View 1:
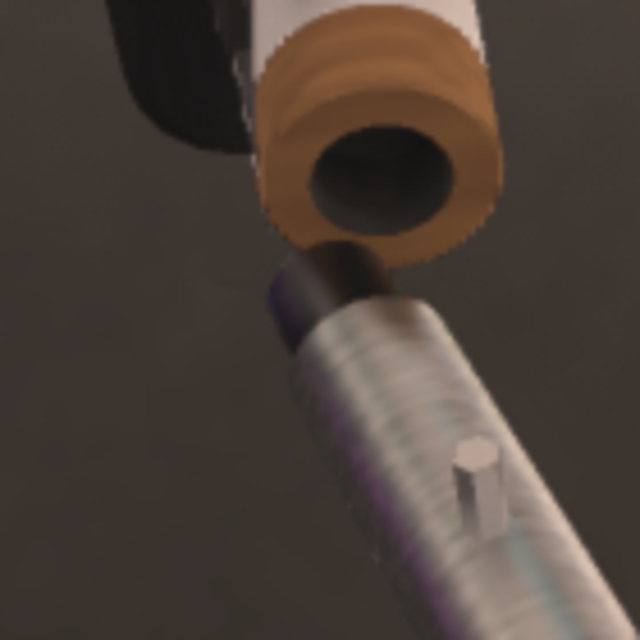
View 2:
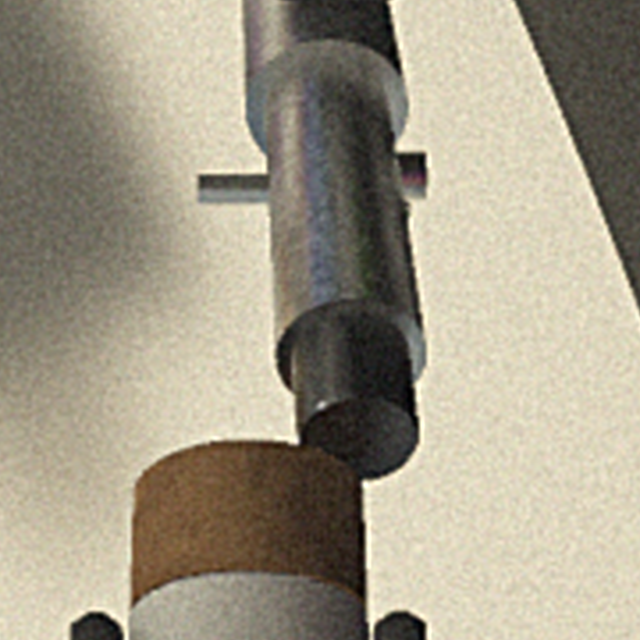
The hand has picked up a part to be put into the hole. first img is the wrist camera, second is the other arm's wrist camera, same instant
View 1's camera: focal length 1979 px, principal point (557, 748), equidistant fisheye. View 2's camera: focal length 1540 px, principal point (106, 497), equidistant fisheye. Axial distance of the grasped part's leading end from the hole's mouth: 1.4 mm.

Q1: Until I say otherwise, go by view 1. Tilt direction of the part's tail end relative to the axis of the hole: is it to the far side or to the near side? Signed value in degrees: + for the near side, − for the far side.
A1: 1
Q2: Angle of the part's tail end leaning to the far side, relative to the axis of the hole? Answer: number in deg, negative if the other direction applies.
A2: -1
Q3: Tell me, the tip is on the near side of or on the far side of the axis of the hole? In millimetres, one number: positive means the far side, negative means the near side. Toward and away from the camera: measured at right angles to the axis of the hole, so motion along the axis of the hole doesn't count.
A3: 8.5
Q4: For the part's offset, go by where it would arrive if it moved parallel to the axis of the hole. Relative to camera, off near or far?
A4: Far
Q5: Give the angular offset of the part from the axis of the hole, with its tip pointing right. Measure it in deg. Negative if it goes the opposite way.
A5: -17
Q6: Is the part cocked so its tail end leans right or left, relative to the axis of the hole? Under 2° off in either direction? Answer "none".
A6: Right
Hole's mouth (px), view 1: (382, 181)
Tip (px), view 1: (325, 288)
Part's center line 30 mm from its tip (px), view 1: (479, 556)
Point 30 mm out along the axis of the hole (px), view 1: (416, 478)
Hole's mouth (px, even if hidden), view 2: (248, 491)
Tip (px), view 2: (358, 441)
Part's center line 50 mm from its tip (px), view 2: (324, 89)
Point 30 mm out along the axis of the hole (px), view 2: (245, 185)
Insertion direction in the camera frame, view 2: [-0.04, 0.89, -0.45]
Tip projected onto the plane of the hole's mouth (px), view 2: (359, 458)
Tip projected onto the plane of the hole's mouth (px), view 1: (324, 275)
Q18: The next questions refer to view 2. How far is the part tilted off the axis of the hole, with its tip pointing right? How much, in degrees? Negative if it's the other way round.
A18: 1
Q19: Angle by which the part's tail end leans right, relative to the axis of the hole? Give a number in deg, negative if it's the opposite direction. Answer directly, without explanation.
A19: -1
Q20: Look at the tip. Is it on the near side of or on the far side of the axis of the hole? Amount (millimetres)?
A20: Near side, 5.1 mm
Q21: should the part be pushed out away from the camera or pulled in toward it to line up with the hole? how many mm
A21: pushed out away from the camera, 5.1 mm
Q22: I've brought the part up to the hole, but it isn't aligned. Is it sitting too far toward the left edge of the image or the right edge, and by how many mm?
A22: The right edge, 8.4 mm
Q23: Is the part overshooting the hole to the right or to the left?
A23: right
